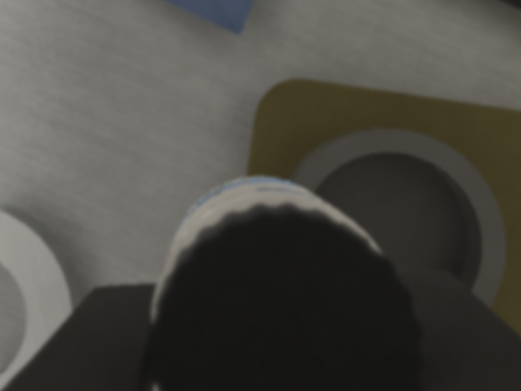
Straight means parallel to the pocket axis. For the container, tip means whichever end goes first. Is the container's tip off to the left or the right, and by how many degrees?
The left, 2°
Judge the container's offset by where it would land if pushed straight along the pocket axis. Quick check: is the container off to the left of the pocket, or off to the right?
It's off to the left.
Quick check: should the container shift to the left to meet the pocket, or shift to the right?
It should shift to the right.
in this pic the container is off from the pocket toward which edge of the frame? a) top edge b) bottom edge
b
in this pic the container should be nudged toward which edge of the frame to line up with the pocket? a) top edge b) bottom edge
a
